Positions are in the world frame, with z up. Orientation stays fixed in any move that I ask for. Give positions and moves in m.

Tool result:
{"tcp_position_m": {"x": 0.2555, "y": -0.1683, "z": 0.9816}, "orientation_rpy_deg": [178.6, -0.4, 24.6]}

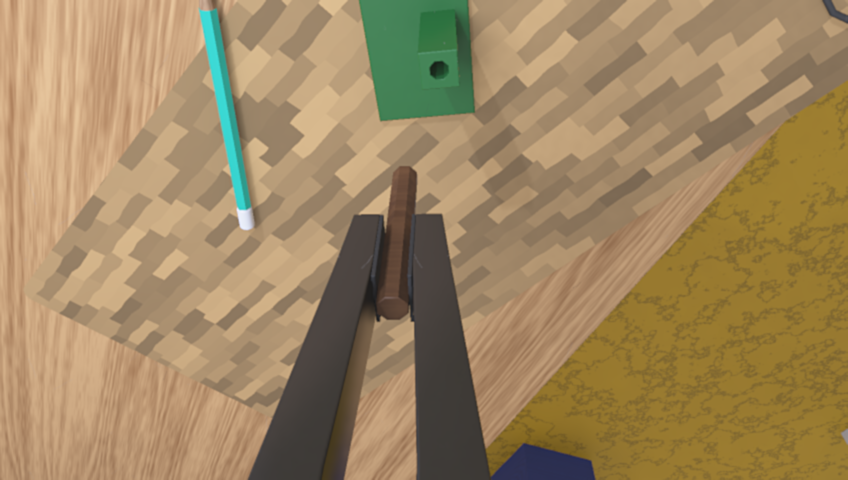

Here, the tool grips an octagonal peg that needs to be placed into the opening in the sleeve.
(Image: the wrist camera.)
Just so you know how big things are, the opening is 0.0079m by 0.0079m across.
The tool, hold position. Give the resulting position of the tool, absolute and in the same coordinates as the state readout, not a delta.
{"x": 0.2555, "y": -0.1683, "z": 0.9816}
